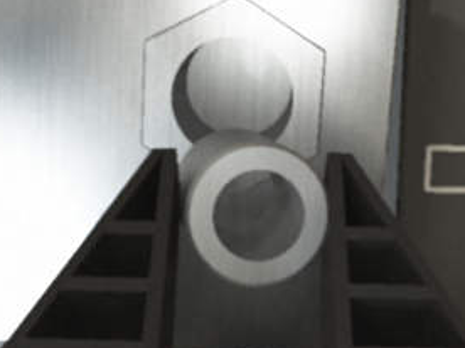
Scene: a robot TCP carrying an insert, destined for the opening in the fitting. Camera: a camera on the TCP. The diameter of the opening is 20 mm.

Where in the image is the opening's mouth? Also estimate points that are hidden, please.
(232, 98)
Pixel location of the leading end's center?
(234, 190)
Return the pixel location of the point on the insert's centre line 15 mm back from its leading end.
(247, 203)
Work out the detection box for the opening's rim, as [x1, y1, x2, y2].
[171, 36, 293, 159]
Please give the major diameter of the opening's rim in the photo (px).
123
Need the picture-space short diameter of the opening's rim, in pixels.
121
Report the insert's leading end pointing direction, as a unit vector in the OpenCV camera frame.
[-0.13, -0.16, 0.98]
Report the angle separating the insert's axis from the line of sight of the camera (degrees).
10
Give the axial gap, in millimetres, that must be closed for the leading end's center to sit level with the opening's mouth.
Hard to tell from nearly end-on: roughly 1 to 18 mm. A side view would settle it.
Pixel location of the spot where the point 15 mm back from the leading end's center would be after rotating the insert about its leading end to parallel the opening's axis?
(229, 210)
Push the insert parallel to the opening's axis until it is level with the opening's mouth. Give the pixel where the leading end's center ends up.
(236, 181)
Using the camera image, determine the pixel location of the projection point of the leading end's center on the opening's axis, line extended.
(229, 103)
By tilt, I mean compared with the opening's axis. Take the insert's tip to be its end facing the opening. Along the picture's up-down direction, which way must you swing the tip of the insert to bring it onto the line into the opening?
Upward
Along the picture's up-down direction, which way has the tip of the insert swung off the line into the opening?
Downward
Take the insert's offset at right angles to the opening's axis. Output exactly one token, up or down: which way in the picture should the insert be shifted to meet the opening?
up
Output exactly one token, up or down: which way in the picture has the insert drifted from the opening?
down
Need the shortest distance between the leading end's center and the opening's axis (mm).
13.7
